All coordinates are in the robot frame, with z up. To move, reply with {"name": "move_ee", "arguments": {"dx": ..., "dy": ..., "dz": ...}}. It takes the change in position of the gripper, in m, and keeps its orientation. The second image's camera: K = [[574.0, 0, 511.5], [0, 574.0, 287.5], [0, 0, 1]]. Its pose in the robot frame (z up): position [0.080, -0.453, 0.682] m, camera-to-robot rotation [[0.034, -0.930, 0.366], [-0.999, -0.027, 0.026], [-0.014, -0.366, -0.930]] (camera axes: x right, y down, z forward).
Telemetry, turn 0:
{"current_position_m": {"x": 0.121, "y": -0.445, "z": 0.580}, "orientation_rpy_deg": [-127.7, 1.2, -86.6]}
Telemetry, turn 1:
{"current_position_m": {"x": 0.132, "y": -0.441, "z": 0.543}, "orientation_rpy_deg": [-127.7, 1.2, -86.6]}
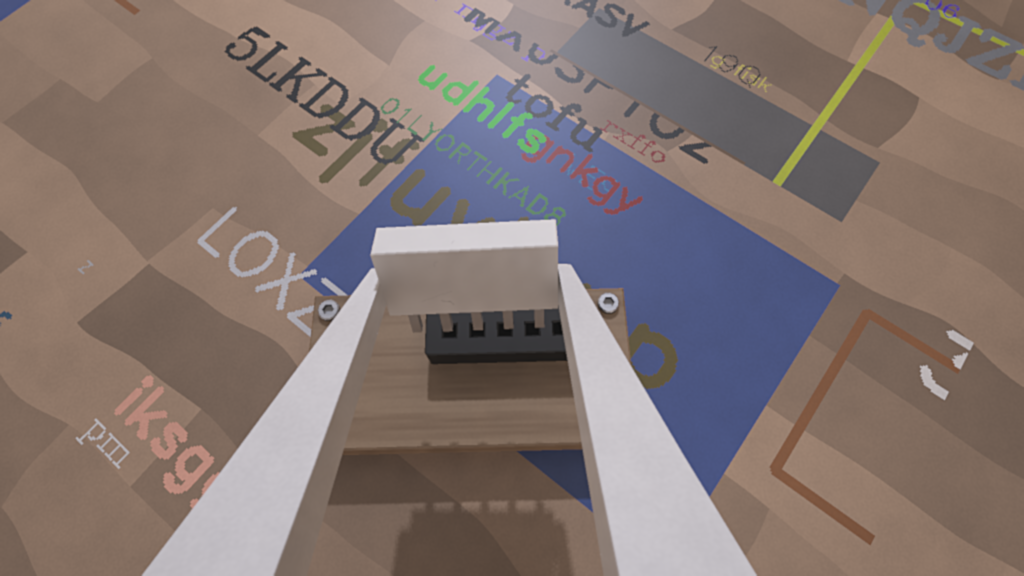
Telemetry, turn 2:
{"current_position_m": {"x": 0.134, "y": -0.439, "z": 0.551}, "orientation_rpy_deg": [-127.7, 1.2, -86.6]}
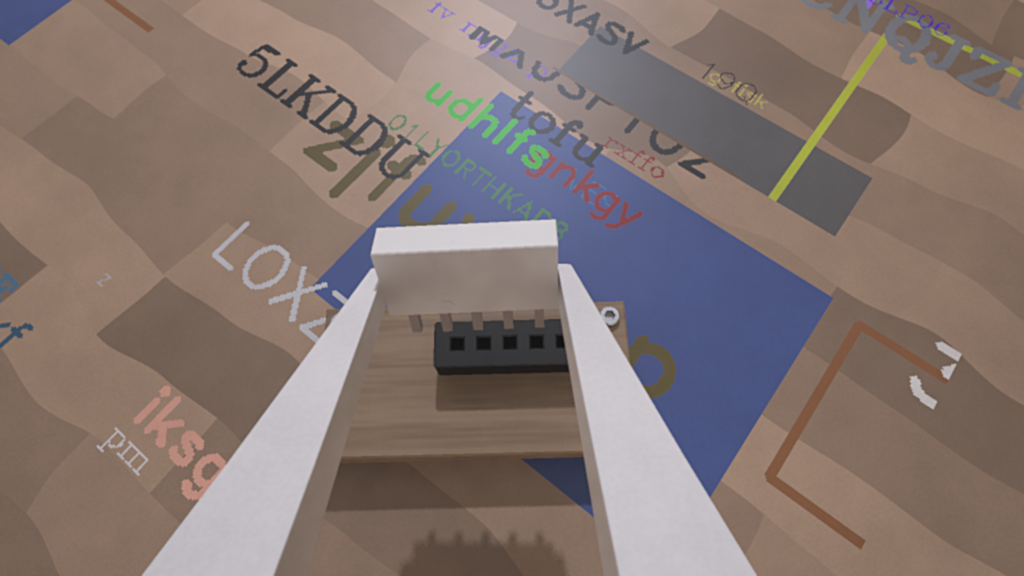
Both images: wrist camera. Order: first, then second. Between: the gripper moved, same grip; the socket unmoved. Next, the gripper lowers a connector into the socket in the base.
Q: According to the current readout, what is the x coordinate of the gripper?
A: 0.134

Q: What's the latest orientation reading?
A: [-127.7, 1.2, -86.6]

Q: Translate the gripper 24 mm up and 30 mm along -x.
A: {"name": "move_ee", "arguments": {"dx": -0.030, "dy": 0.000, "dz": 0.024}}
